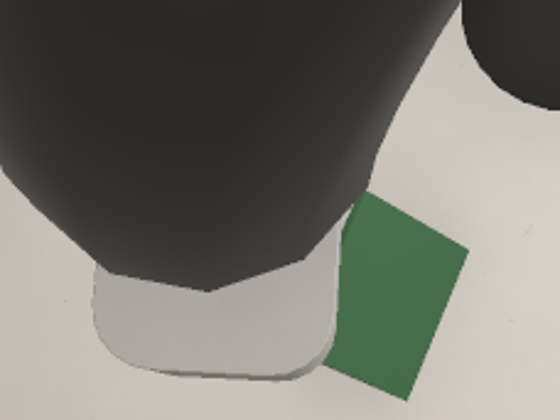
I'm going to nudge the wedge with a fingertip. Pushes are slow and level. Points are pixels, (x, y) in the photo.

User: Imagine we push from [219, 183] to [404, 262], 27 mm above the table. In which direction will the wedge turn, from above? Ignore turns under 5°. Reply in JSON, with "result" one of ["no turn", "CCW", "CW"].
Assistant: {"result": "CW"}
